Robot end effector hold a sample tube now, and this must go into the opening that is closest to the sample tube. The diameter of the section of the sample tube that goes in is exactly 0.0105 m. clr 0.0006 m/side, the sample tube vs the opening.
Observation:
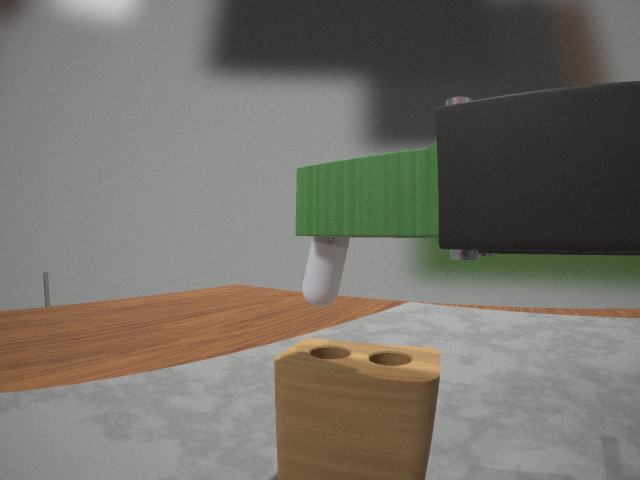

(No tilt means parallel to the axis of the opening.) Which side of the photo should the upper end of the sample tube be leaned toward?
The left.
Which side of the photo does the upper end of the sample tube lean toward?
The right.
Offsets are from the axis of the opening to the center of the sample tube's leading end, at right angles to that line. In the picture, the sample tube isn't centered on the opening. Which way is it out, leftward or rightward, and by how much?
Leftward, 4 mm
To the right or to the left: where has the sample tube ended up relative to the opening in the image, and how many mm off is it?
To the left, 4 mm
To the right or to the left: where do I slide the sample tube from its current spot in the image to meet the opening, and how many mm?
To the right, 4 mm
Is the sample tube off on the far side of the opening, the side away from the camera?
Yes
